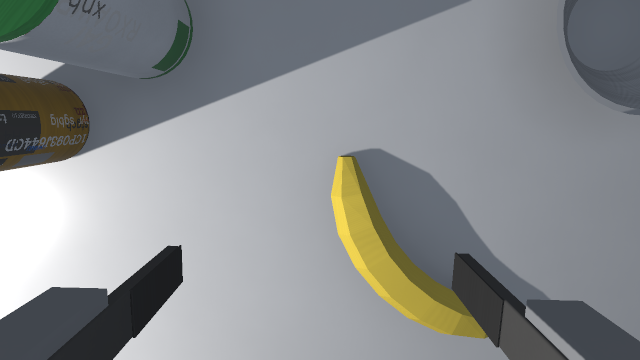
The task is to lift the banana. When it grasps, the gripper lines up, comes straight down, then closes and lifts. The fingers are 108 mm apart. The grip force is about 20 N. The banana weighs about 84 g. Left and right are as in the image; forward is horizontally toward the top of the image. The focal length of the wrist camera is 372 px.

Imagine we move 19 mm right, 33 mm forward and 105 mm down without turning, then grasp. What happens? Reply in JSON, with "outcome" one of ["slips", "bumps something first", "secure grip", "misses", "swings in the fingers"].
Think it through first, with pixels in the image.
Open fingertips: (266, 155) and (429, 159)
Their height above the table: 4 mm
Way in: clear.
The fingers overlap it by 10 mm from their tips.
Width at the pads: 16 mm
Once gripped, the pads press on it about 15° from head-on.
Weight: about 84 g
Center of mass: (404, 271), 82 mm horizontally from the middle of where it's gripped
The pads can hold that.
Answer: {"outcome": "secure grip"}
